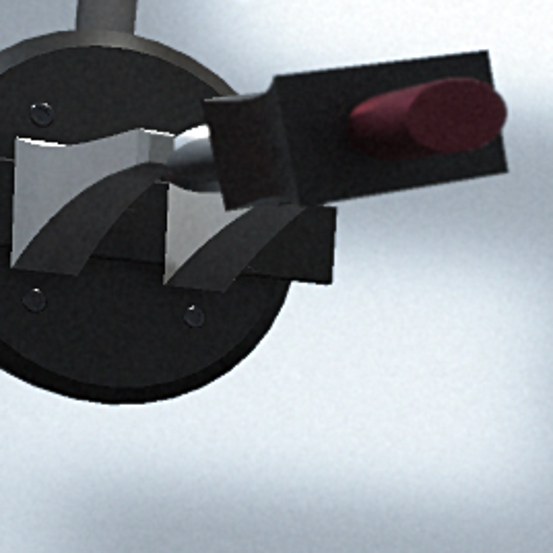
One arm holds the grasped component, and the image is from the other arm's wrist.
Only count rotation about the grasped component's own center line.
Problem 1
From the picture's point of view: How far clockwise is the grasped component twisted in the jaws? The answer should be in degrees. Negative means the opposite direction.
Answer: -17
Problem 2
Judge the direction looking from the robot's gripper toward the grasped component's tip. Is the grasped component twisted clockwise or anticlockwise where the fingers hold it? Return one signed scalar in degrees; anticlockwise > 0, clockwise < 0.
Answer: -17
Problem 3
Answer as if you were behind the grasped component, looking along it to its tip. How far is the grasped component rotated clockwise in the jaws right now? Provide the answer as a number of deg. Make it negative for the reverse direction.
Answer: +17
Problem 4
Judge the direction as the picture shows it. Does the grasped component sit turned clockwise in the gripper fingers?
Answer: no
